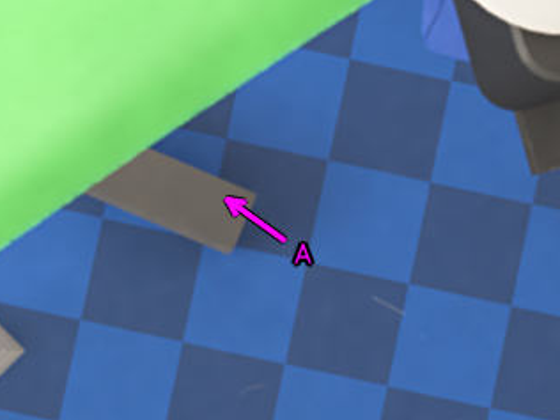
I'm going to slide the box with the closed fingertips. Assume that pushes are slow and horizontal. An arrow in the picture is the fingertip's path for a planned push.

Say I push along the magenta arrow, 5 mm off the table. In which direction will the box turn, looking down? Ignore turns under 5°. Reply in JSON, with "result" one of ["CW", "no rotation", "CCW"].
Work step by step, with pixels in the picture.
The push goes from (283, 239) to (228, 199).
In the picture, it goes mostly left.
The center of mass is at (166, 192).
The push's line passes above the center of mass.
Pushing left, above the center of mass, turns it counterclockwise.
Answer: {"result": "CCW"}
